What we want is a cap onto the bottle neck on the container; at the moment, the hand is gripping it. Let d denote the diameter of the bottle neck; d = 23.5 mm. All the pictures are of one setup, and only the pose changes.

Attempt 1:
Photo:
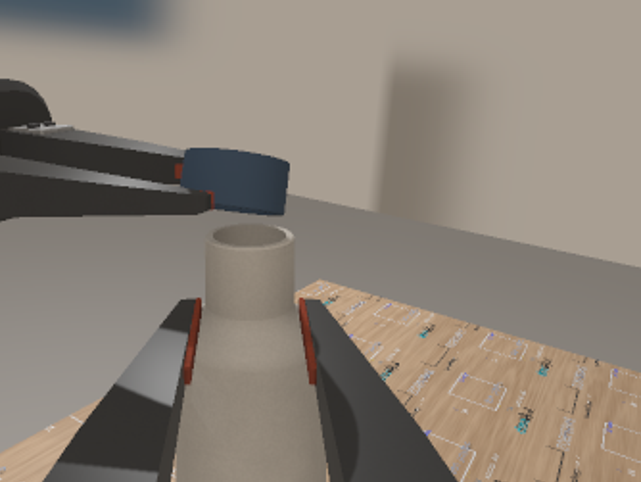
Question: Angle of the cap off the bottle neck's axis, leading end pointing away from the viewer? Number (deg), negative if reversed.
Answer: -17
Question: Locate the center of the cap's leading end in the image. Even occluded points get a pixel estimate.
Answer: [230, 209]
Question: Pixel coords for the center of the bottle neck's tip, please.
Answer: [249, 235]
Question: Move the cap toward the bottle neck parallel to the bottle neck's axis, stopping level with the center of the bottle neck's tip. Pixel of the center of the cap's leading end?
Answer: [231, 232]

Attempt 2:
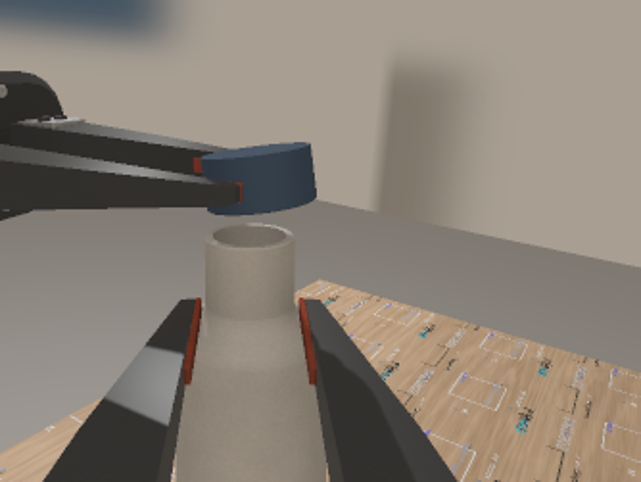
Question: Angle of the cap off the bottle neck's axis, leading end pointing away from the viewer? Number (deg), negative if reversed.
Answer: -3
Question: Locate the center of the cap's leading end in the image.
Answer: [262, 203]
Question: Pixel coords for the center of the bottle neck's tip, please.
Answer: [249, 235]
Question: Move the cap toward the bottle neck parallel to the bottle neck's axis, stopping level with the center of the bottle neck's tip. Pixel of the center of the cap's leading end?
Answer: [262, 236]

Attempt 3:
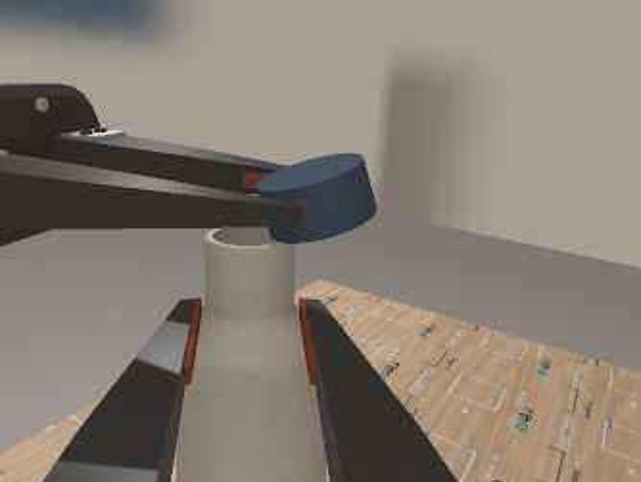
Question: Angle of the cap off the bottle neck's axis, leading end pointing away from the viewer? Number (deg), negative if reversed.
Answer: +2
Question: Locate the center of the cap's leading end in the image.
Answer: [323, 221]
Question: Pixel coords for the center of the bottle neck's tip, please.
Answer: [249, 235]
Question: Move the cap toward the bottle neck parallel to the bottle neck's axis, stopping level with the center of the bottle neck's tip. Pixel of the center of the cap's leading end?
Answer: [322, 236]

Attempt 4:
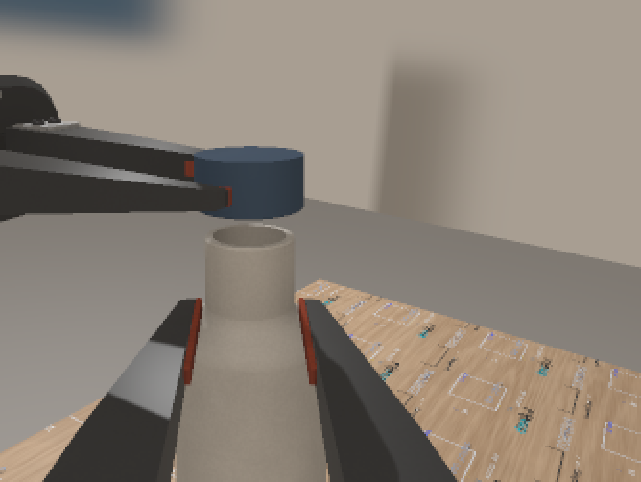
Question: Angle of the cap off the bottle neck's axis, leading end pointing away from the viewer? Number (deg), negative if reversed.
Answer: 0
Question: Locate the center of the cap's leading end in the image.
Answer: [249, 206]
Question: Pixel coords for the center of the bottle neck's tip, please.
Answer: [249, 235]
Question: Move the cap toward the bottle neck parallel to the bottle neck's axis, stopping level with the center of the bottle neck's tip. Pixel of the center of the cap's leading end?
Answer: [249, 235]

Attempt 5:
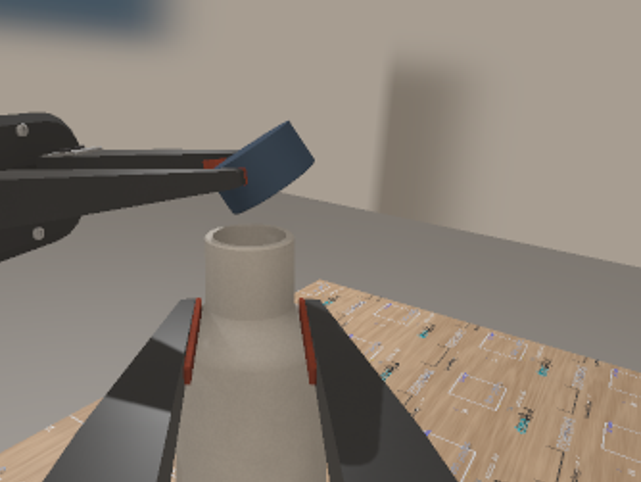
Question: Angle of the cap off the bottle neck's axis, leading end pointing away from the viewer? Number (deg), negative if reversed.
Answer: -3
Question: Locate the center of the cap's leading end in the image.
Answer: [274, 187]
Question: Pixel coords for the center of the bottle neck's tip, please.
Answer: [249, 235]
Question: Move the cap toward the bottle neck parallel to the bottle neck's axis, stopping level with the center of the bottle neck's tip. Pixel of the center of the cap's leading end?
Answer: [274, 217]

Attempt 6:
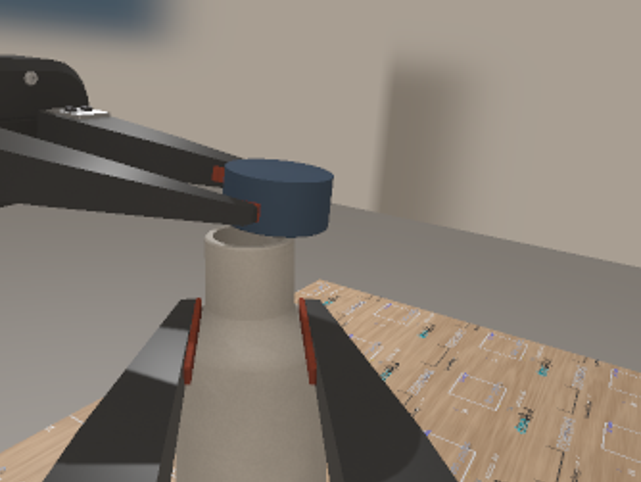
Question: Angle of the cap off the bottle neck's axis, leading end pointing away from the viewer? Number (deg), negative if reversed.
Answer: +2
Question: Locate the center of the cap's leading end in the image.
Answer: [274, 220]
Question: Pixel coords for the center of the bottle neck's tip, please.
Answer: [249, 235]
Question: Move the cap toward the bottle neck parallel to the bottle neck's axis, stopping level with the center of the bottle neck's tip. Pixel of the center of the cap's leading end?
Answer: [274, 232]

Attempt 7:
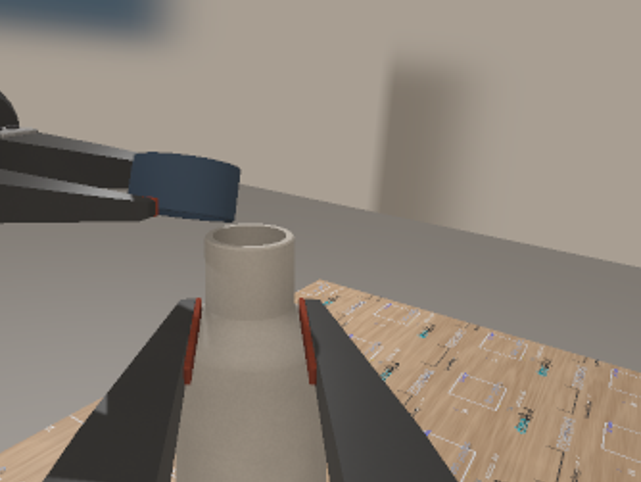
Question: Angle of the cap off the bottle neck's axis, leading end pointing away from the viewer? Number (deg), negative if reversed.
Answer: -18
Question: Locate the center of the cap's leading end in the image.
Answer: [180, 215]
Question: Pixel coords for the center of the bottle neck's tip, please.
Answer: [249, 235]
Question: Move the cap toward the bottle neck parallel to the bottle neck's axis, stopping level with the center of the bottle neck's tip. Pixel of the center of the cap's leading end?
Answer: [180, 235]

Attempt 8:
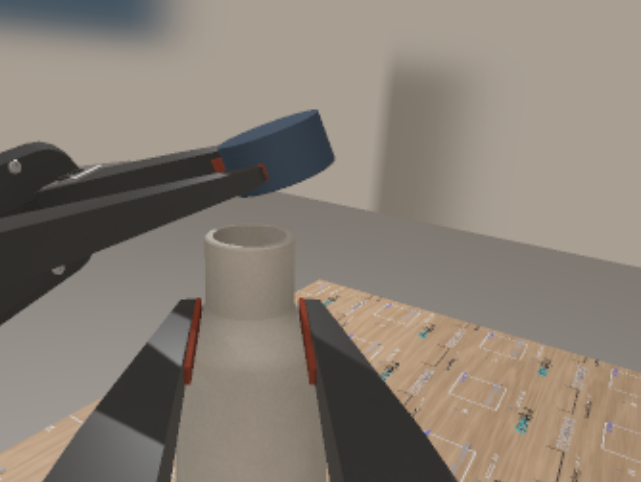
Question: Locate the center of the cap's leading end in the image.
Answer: [285, 176]
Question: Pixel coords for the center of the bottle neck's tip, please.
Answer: [249, 235]
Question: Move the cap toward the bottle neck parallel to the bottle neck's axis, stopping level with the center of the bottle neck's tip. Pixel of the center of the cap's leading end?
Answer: [284, 229]
